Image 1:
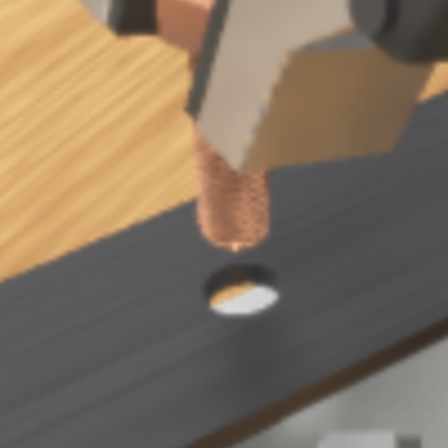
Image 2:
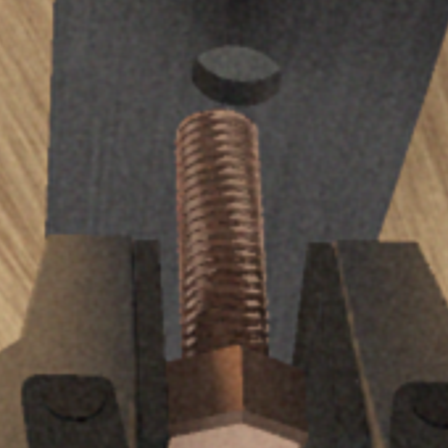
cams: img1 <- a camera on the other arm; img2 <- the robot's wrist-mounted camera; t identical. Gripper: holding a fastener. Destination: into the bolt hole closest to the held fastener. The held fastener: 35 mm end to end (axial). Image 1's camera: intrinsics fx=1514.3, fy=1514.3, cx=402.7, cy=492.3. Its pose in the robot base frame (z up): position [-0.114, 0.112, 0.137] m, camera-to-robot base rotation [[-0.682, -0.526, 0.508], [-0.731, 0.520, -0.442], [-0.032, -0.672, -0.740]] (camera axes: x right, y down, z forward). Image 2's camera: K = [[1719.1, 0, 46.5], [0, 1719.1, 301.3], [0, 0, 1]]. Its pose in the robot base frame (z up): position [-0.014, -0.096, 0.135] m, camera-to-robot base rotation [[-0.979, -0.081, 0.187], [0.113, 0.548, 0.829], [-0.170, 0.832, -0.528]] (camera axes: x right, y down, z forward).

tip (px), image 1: (235, 225)
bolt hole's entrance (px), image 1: (241, 288)
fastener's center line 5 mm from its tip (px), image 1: (233, 193)
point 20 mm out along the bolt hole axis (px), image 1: (221, 143)
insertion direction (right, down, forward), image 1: [0.03, 0.67, 0.74]
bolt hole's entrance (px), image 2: (236, 77)
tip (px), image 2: (216, 132)
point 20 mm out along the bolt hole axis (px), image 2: (212, 241)
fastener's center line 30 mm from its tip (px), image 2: (227, 405)
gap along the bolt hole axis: 8.0 mm
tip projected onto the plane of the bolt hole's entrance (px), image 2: (225, 69)
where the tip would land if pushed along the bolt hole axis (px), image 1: (242, 280)

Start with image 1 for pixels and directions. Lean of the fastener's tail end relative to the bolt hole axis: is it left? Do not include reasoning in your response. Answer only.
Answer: no

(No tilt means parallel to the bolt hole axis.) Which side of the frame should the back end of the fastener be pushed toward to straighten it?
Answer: Left

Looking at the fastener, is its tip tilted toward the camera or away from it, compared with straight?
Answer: away

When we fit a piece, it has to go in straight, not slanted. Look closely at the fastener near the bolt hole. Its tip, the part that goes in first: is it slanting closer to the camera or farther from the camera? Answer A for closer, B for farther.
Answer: B

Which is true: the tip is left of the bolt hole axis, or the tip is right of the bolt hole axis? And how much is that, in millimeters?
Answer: right, 0.3 mm

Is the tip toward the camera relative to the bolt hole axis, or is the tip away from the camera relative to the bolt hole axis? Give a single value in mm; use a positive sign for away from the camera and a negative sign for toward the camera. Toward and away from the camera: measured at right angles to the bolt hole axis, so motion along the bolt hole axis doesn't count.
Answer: 1.4

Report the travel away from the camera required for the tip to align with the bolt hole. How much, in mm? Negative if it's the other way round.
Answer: -1.4
